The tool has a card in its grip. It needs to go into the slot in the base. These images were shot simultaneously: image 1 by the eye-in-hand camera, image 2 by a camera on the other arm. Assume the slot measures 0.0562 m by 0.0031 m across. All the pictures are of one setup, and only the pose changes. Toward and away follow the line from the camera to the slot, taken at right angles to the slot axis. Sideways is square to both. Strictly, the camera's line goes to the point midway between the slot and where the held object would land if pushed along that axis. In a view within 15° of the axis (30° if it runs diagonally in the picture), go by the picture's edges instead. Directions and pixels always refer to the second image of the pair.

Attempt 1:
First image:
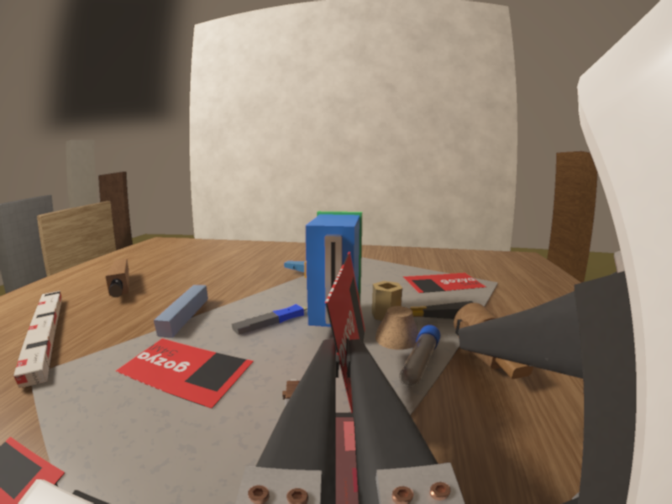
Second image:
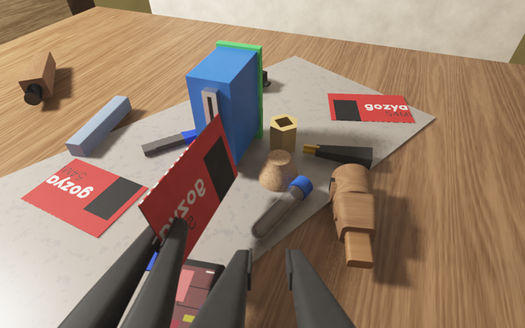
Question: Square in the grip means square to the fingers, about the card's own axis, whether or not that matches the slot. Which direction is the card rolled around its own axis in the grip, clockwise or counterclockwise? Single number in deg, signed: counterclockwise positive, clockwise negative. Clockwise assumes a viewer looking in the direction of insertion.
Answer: 11.7

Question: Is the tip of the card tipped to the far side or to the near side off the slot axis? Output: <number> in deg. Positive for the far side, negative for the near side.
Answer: 1.0

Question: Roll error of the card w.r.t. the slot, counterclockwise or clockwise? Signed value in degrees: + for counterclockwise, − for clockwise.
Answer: 11.9

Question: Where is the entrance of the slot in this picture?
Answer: (213, 129)

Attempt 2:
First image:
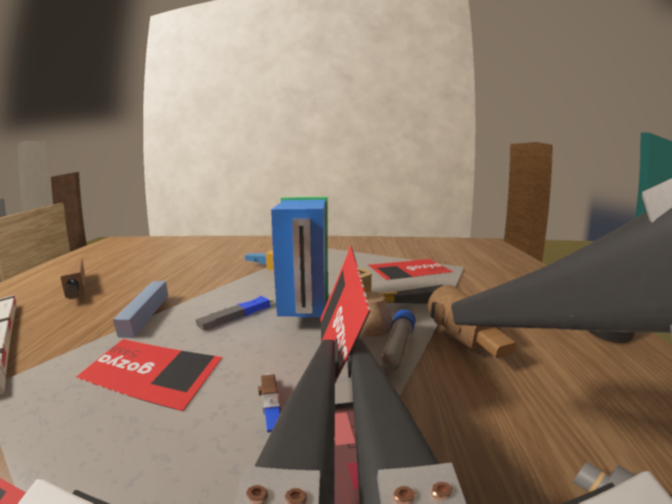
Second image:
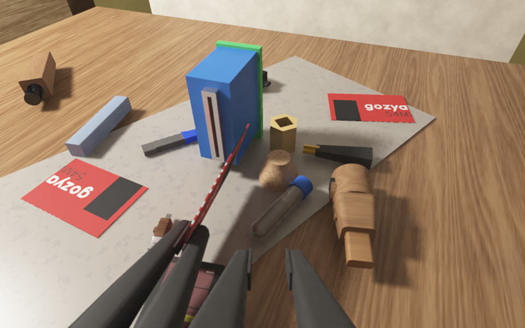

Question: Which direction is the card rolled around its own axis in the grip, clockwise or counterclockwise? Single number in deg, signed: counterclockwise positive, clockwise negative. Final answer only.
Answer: -20.6

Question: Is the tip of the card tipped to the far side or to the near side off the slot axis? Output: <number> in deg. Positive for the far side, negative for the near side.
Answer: -1.4

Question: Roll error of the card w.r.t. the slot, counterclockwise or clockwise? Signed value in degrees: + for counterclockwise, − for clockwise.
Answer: -20.6

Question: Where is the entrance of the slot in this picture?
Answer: (213, 129)
